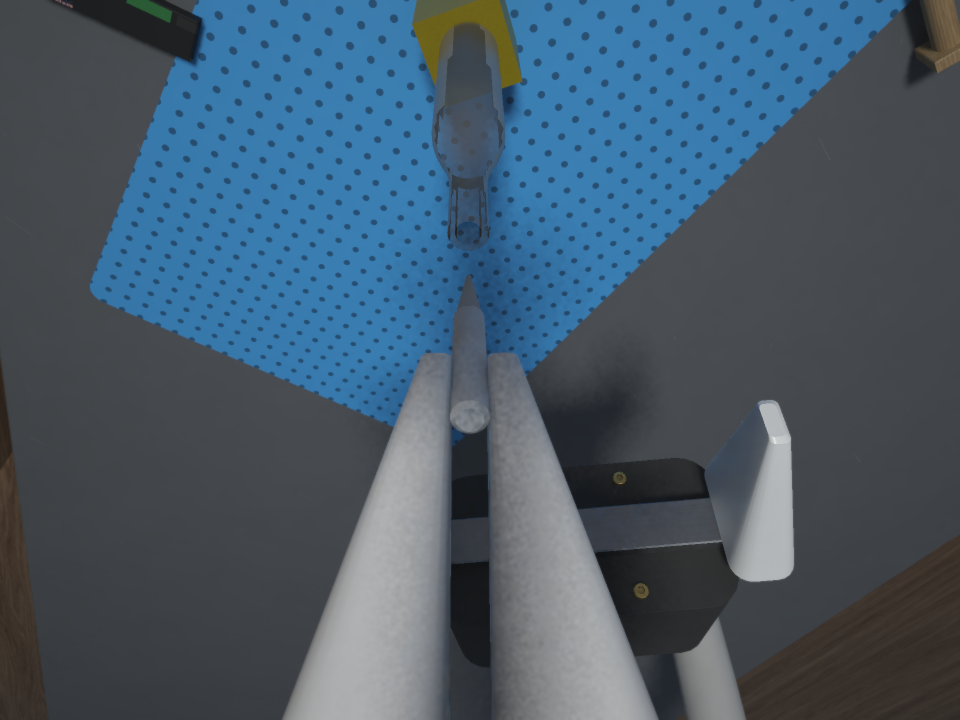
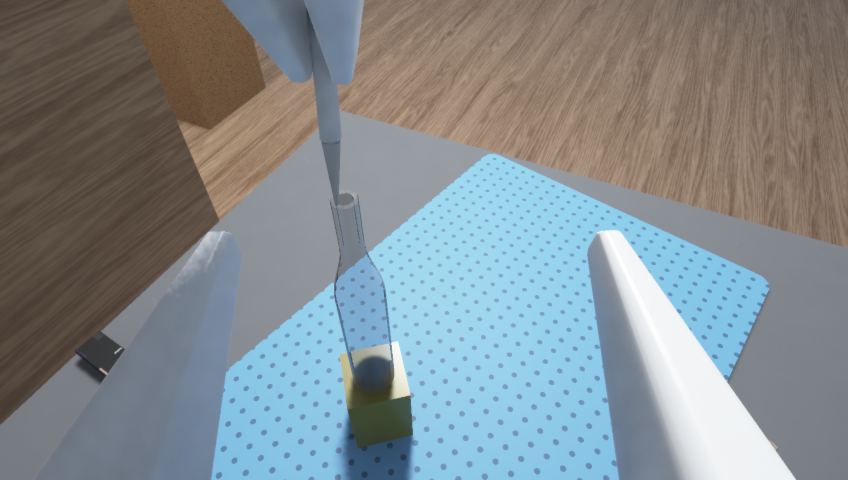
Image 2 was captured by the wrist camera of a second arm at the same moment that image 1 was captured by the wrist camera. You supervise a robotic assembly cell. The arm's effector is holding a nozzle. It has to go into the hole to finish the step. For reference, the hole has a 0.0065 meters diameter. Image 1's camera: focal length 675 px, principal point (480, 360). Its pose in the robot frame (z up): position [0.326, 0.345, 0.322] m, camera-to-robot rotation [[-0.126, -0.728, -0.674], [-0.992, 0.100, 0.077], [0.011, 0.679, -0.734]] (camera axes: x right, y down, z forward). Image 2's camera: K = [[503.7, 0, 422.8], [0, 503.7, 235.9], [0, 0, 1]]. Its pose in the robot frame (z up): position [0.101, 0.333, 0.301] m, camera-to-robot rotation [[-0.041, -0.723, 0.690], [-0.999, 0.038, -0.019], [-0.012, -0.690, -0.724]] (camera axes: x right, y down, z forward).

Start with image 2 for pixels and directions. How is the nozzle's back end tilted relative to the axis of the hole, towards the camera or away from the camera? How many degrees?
13° away
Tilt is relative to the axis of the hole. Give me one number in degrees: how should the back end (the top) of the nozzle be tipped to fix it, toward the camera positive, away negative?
+13°
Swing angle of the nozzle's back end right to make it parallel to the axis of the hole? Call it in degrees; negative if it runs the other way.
-4
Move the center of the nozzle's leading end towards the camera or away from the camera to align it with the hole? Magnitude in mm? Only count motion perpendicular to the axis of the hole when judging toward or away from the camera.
8.6 mm away
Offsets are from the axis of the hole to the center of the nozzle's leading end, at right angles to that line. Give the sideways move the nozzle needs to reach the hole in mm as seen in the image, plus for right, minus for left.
+2.9 mm
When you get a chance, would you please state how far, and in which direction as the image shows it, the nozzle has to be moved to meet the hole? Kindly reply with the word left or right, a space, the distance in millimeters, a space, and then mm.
right 2.9 mm
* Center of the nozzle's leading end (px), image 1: (468, 277)
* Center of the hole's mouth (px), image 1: (468, 233)
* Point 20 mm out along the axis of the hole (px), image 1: (468, 281)
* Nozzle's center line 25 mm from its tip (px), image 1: (469, 321)
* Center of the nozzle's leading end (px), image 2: (336, 204)
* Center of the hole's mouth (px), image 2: (344, 199)
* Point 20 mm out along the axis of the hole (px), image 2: (336, 154)
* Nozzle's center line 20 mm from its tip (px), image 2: (331, 149)
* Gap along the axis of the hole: 5.6 mm
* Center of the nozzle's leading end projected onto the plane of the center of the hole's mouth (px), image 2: (339, 216)
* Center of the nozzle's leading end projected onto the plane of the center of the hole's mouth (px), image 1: (468, 263)
